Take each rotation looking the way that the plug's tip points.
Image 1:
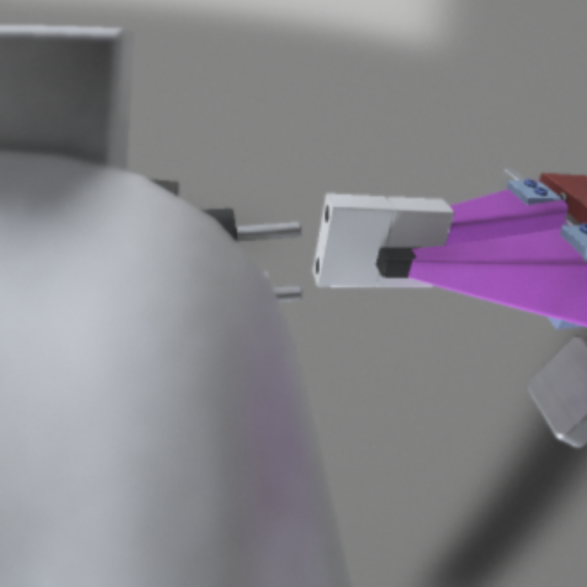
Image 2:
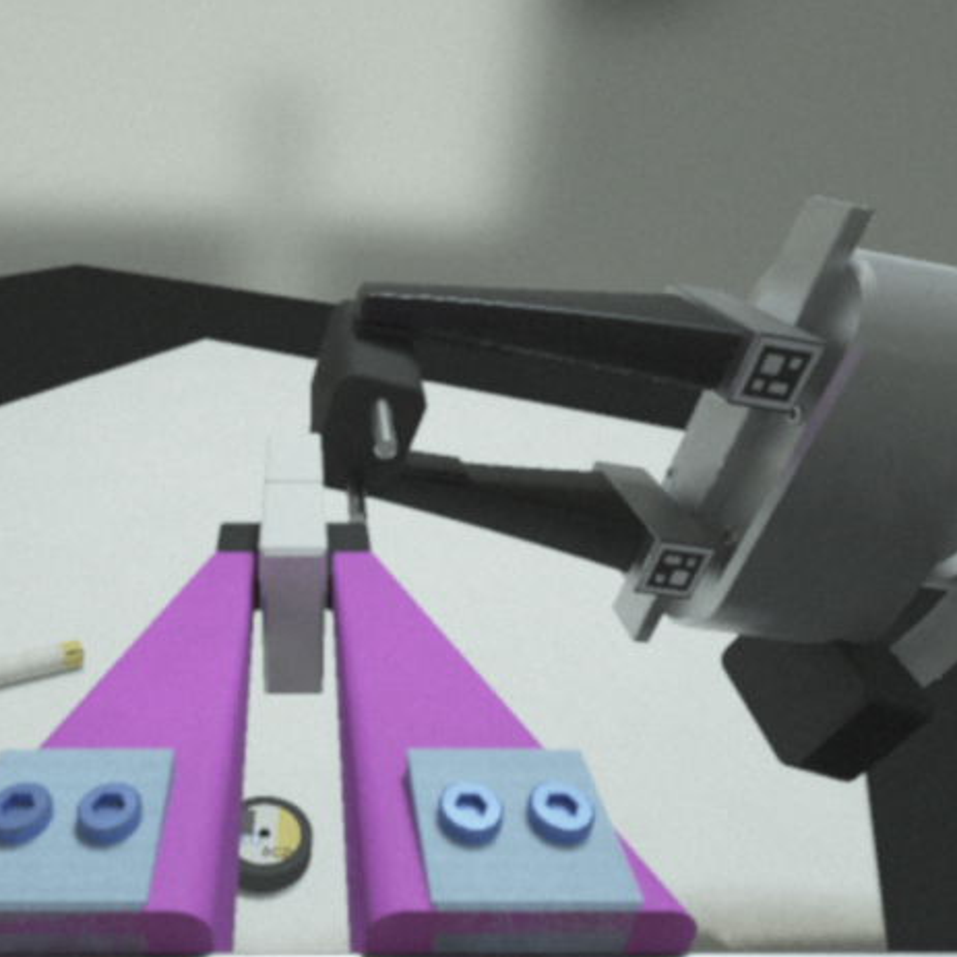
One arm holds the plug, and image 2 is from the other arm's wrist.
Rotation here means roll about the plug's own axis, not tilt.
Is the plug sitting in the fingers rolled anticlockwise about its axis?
yes
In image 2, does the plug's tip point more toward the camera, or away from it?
toward
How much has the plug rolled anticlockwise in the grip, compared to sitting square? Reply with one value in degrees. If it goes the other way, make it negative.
+5
